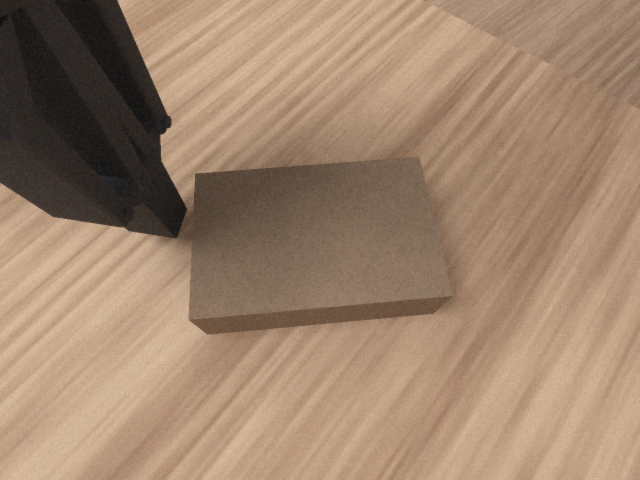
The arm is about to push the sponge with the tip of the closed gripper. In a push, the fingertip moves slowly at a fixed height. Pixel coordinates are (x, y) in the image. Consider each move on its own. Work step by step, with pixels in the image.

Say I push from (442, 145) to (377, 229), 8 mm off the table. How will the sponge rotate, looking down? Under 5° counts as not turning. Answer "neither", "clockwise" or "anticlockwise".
Center of mass: (315, 244)
Looking along the push, its line passes 17 mm left of the center of mass.
Pushing on the left turns it clockwise.
Answer: clockwise

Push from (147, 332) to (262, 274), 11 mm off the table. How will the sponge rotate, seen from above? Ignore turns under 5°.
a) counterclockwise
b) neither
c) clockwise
Center of mass: (315, 244)
The line of the push goes through the center of mass.
That leaves almost no lever to turn it.
Answer: b
